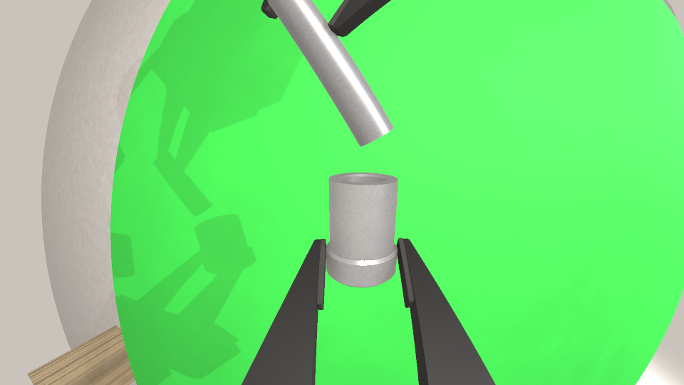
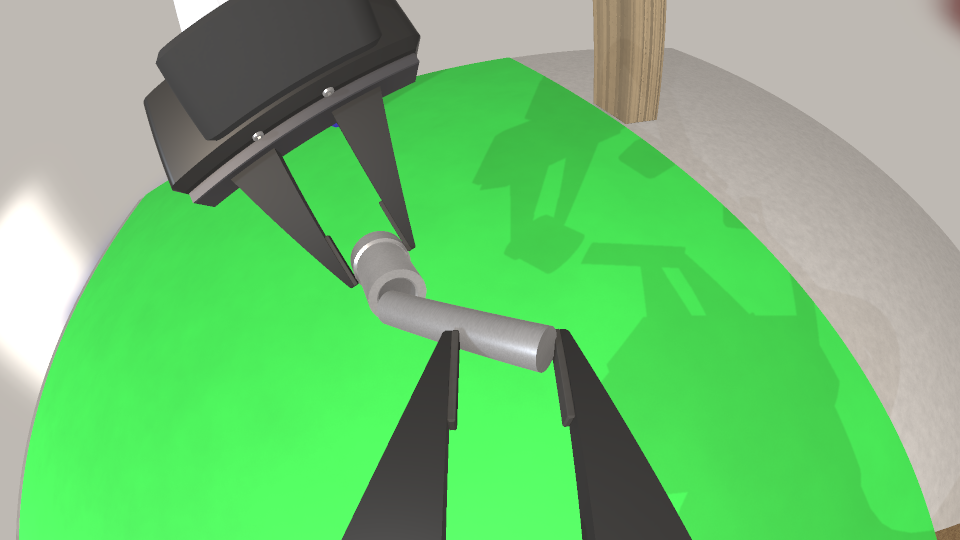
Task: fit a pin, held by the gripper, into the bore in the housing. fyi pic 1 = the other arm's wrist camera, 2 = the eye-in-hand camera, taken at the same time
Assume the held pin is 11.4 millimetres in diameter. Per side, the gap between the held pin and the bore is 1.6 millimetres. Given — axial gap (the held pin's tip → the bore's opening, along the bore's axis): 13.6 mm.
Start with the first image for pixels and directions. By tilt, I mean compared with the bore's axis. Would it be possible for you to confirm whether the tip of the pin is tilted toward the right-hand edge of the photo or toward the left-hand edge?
It is tilted toward the right-hand edge.

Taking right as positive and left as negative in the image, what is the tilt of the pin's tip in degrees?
30.5°

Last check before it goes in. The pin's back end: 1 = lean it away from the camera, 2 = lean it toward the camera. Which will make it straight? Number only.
1

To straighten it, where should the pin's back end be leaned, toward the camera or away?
It should be leaned away from the camera.

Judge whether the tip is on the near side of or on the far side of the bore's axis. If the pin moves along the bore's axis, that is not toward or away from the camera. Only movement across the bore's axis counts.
Near side

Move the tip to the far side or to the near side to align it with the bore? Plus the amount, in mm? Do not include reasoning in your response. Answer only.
Far side, 7 mm

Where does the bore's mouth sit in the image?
[363, 177]

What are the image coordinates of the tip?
[376, 136]

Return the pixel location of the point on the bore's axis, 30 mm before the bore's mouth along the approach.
[364, 86]

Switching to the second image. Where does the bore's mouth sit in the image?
[397, 296]

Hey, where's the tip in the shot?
[390, 307]

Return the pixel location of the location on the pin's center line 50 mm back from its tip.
[526, 344]

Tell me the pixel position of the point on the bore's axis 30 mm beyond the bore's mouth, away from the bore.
[425, 347]

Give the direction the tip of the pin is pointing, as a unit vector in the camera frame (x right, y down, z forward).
[-0.81, -0.11, 0.57]

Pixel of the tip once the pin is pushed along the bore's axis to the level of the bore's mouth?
[381, 286]

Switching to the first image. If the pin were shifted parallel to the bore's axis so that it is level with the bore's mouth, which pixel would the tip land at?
[375, 182]
